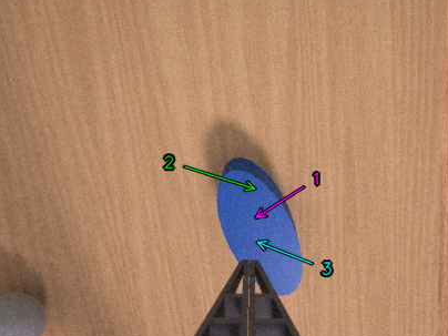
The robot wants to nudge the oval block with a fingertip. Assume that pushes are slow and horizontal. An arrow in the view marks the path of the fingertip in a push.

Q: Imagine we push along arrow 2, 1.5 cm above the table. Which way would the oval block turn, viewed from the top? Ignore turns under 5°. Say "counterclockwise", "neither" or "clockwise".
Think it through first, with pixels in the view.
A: The push goes from (184, 166) to (254, 188).
In the view, it goes mostly right.
The center of mass is at (260, 225).
The push's line passes above the center of mass.
Pushing right, above the center of mass, turns it clockwise.
Answer: clockwise
